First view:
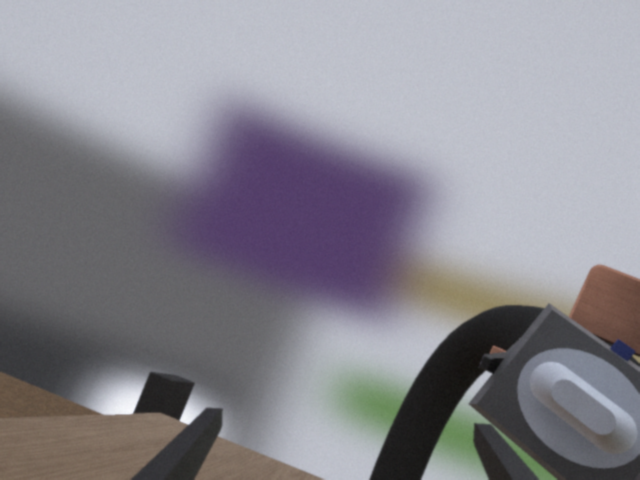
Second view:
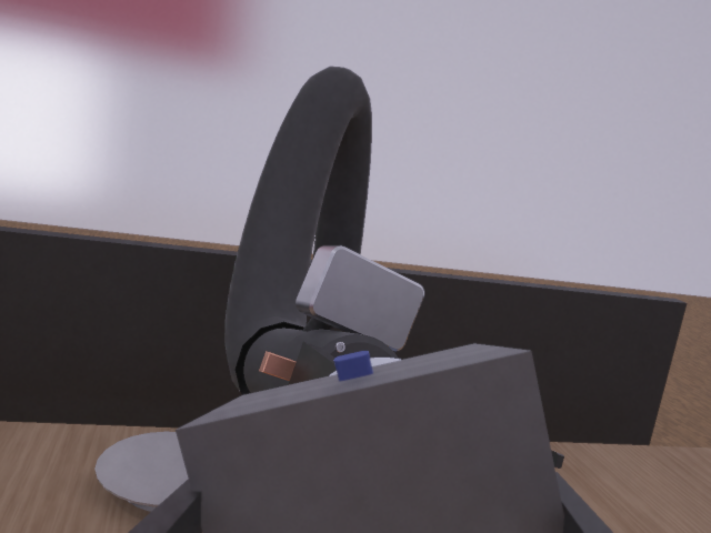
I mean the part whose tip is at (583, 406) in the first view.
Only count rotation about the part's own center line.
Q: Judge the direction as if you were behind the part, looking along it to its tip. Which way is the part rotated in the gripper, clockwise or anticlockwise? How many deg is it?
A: anticlockwise, 15°
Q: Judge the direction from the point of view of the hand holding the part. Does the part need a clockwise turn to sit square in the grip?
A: yes
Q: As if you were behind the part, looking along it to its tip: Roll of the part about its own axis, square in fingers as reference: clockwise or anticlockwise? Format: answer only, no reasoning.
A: anticlockwise
